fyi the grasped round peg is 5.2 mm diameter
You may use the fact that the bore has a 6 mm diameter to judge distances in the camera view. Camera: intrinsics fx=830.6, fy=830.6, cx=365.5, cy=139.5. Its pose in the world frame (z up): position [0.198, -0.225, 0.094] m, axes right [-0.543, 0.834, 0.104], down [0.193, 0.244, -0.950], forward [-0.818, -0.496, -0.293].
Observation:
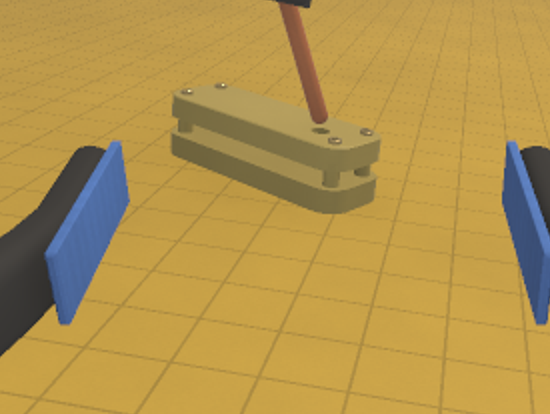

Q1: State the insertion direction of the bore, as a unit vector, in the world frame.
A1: [0.00, 0.00, -1.00]

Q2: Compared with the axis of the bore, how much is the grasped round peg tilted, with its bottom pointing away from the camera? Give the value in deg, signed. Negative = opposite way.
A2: 3

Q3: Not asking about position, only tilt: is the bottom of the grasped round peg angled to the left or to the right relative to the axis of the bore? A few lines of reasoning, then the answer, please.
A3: Bottom at [321, 123]
30 mm back along its center line: [294, 28]
If it were straight, that would be at [330, 25]
The difference has a component of 35.3 px to the left
At about 3.45 px/mm, that's 35.3 / 3.45 = 10.2 mm
Its back end leans asin(10.2 / 30) = 20° that way, so its bottom points to the right
Answer: Right

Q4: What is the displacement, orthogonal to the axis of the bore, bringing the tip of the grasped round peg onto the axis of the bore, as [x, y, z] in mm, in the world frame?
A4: [-2.0, -1.6, 0.0]

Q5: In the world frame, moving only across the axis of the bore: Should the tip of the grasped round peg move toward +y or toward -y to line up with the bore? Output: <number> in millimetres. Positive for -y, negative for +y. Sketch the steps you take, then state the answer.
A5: Move to the right ≈ -0.2 mm, along [-0.57, 0.82, 0.00]
Move further from the camera ≈ 2.6 mm, along [-0.82, -0.57, 0.00]
y: -0.2 × 0.82 + 2.6 × -0.57 = -1.6 mm
Answer: 1.6

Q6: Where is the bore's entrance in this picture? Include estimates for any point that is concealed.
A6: [320, 130]

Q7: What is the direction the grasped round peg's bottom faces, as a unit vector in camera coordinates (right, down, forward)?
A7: [0.24, 0.91, 0.35]

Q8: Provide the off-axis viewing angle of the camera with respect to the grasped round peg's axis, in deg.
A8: 72

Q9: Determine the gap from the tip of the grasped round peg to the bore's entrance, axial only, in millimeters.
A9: 3.2

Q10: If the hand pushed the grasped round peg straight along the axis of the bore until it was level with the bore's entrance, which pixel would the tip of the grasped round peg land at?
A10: [320, 133]
